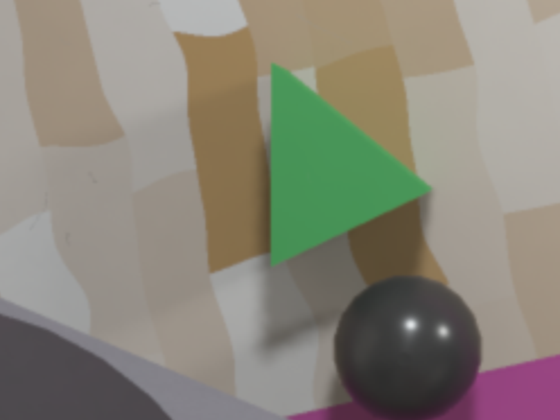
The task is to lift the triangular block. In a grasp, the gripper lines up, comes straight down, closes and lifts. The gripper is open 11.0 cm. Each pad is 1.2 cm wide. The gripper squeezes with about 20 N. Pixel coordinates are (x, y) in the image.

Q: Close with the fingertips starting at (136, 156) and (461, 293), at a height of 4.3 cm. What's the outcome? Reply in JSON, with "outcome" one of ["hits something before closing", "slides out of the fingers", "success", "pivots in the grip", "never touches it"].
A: {"outcome": "never touches it"}
